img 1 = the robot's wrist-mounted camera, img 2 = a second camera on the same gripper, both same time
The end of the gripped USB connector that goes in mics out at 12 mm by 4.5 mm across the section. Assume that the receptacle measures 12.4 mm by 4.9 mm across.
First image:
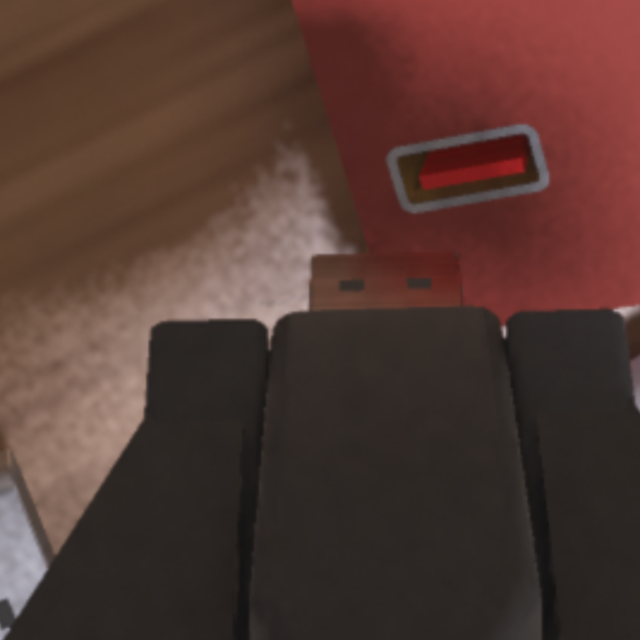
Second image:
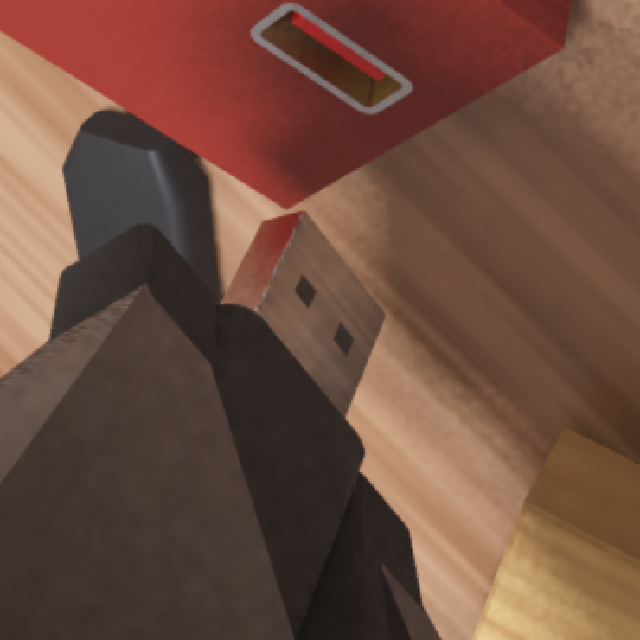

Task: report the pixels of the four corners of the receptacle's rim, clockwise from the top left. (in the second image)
x=257, y=34, x=292, y=8, x=405, y=85, x=368, y=108

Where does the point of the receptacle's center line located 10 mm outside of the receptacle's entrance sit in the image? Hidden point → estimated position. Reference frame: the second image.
x=307, y=151

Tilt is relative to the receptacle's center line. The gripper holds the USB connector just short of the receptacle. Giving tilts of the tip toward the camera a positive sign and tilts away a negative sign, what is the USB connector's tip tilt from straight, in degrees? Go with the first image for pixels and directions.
-4°

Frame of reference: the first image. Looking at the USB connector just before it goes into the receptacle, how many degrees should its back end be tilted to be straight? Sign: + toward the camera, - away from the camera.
-4°

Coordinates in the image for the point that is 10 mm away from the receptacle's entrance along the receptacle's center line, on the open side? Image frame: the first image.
x=450, y=218

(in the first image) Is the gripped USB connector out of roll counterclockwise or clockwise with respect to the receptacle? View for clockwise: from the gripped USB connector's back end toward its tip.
Clockwise

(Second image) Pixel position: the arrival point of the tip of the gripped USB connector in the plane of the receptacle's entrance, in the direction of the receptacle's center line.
x=368, y=85

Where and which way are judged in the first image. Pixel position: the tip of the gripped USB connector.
x=385, y=276

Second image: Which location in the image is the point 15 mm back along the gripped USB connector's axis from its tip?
x=258, y=415

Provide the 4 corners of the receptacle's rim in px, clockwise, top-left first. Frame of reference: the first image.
x=394, y=156, x=527, y=131, x=541, y=181, x=409, y=205

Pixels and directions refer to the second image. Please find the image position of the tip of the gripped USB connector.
x=325, y=267

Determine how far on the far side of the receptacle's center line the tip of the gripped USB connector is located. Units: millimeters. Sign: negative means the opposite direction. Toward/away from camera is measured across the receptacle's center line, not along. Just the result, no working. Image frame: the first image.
2.3

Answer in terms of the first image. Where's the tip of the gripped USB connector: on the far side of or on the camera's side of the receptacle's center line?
Far side

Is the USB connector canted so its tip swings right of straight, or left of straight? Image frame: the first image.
Left

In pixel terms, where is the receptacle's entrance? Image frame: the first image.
x=467, y=168

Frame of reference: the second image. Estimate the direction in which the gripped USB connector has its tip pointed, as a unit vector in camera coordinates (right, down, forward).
[0.38, -0.65, 0.66]

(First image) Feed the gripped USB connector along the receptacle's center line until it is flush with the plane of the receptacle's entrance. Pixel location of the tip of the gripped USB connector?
x=423, y=177

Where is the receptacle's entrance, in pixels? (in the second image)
x=331, y=60

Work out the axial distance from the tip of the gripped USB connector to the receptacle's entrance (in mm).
19.0 mm
